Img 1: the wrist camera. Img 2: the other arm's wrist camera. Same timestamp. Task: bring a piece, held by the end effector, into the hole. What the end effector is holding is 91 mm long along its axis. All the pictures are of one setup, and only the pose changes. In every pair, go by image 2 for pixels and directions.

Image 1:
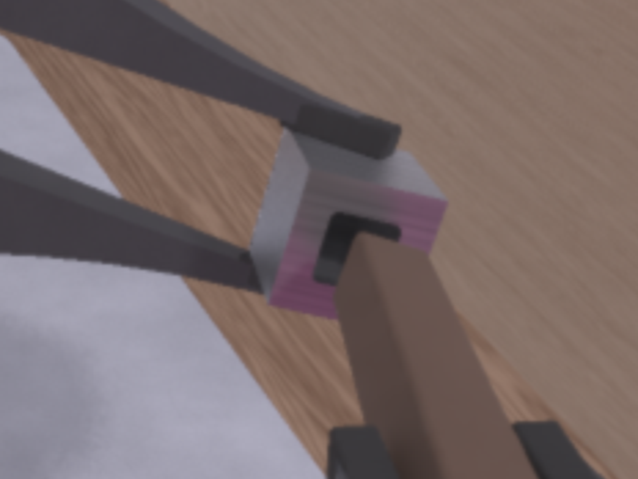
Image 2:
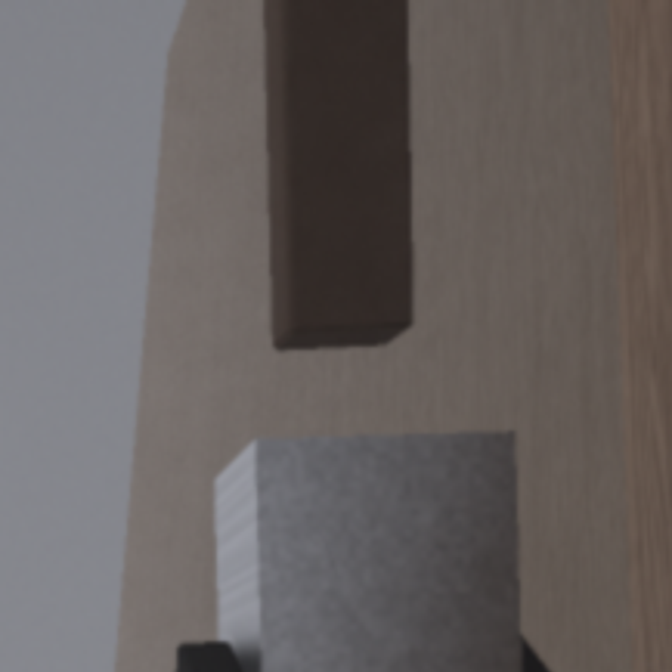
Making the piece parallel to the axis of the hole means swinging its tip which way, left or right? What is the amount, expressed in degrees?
0°

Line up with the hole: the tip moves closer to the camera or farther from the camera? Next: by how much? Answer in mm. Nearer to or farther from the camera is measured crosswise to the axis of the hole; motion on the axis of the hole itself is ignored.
closer, 1 mm

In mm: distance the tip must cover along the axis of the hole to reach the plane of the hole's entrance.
12 mm

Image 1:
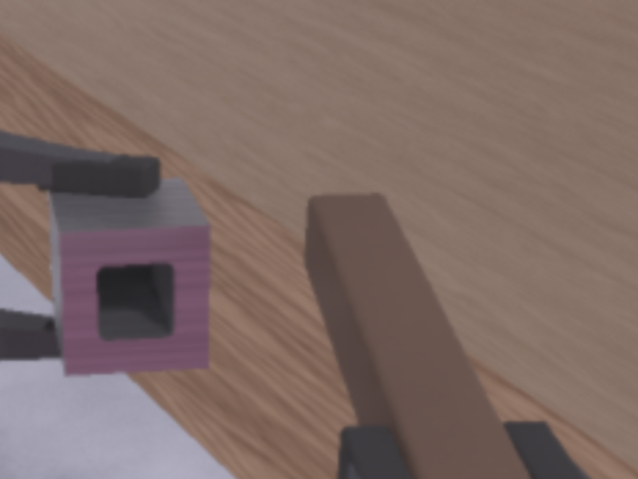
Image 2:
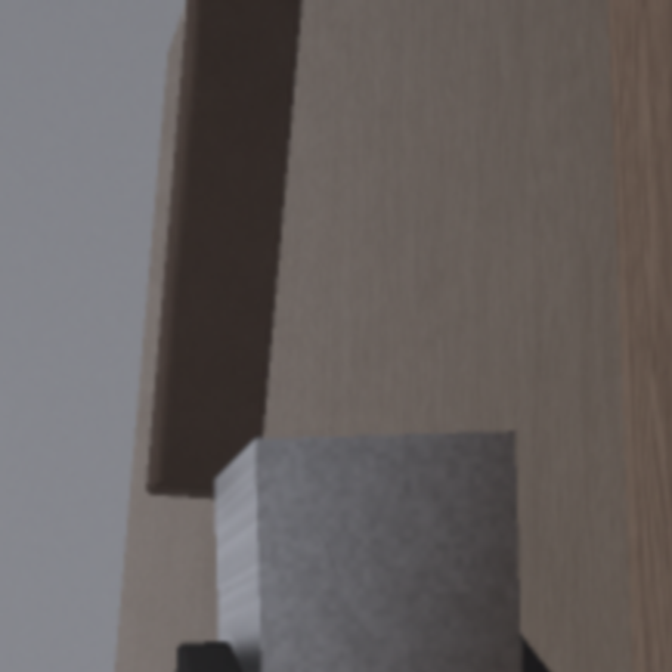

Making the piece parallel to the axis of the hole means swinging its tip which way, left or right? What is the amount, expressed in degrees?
right, 7°

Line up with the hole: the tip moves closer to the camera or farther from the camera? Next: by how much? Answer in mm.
closer, 29 mm

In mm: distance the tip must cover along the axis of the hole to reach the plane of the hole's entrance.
2 mm

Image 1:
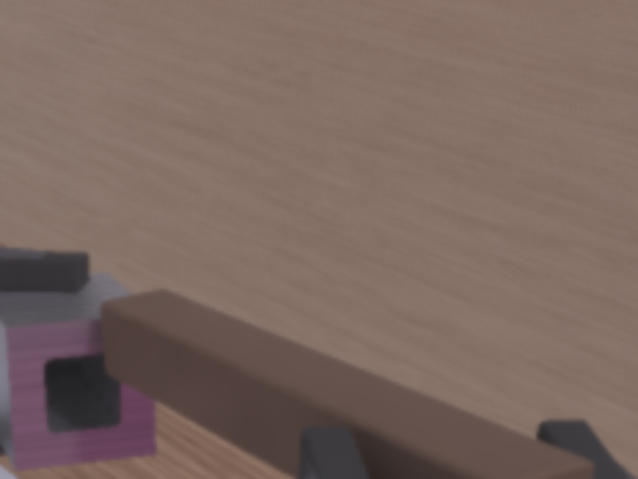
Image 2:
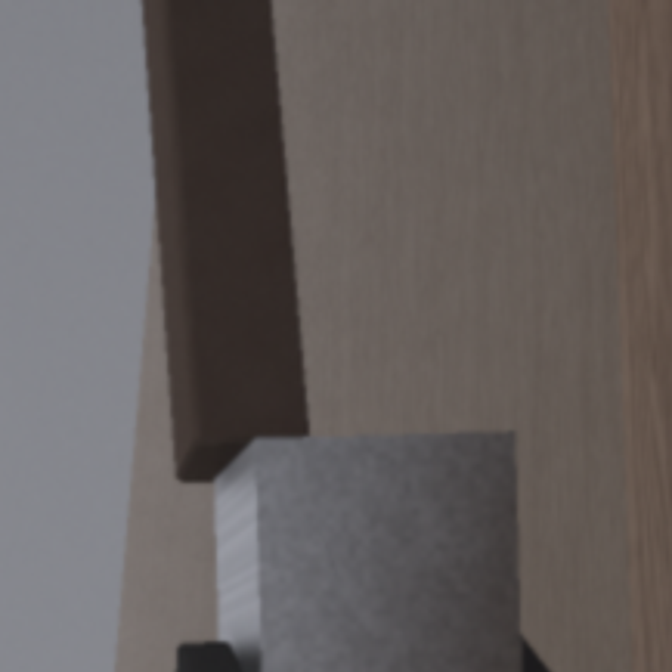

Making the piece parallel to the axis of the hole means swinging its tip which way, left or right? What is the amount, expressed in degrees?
left, 3°

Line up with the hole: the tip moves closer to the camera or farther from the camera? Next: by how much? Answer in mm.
closer, 6 mm

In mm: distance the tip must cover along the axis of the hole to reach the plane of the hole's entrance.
1 mm

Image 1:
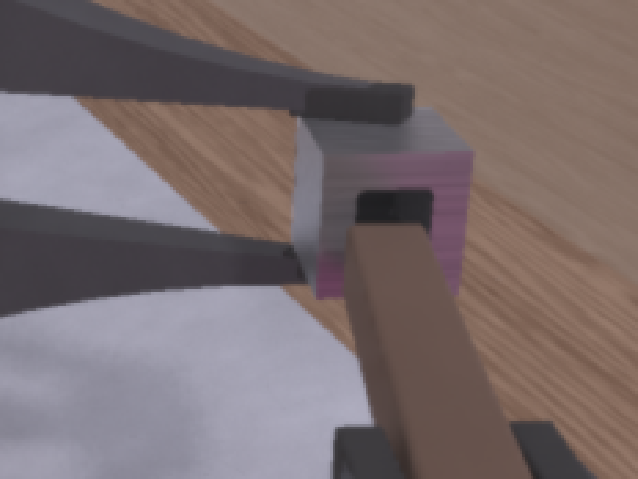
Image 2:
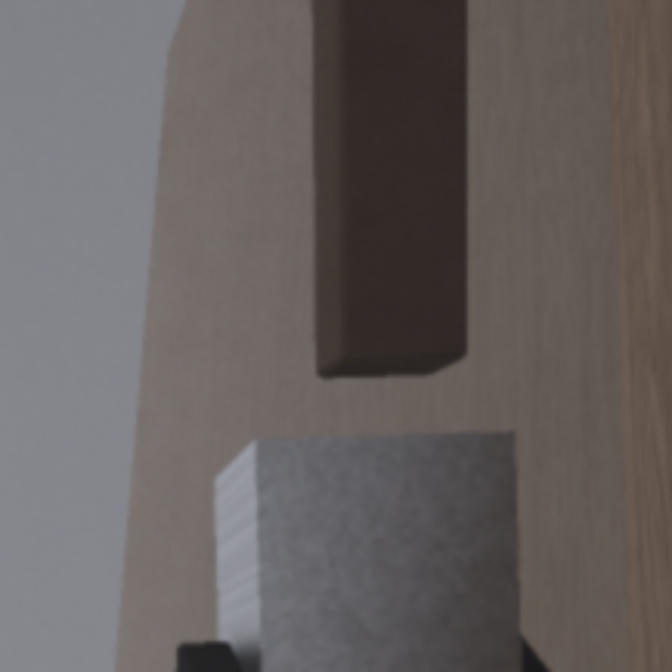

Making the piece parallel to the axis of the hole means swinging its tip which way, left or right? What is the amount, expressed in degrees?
right, 1°

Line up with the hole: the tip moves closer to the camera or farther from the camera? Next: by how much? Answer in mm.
farther, 2 mm

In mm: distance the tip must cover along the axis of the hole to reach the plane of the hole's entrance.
8 mm

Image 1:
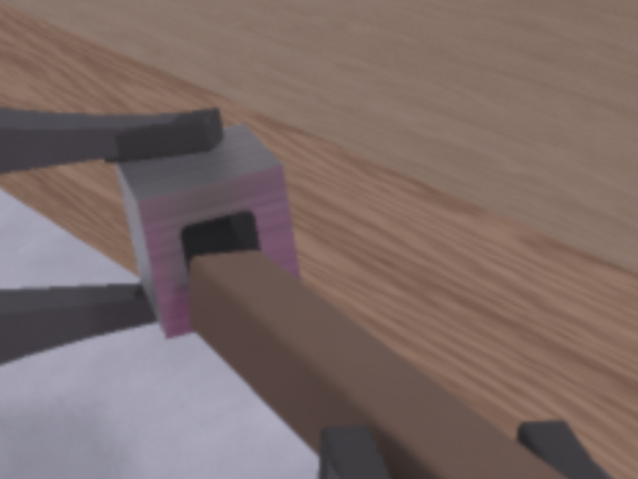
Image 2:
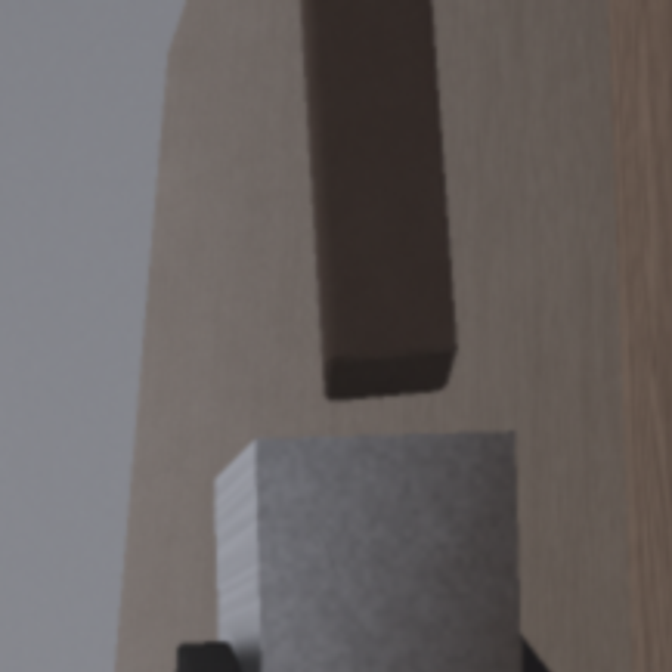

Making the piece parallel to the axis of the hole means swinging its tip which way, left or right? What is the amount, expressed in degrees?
left, 2°

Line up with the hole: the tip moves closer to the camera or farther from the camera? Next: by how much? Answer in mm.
farther, 1 mm

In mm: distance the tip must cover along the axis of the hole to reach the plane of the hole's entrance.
7 mm

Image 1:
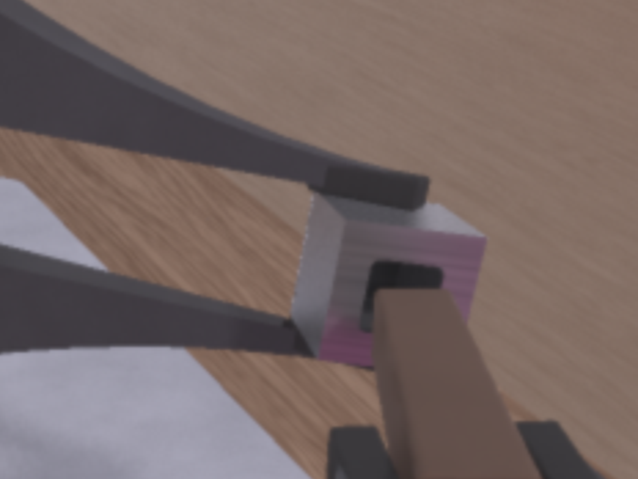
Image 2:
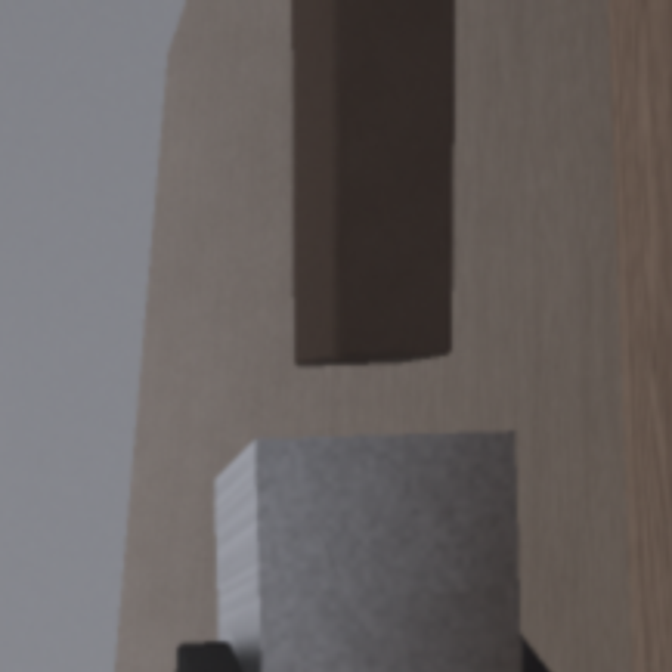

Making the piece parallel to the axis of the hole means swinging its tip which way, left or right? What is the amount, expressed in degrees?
right, 2°

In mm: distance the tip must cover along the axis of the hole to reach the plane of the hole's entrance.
9 mm
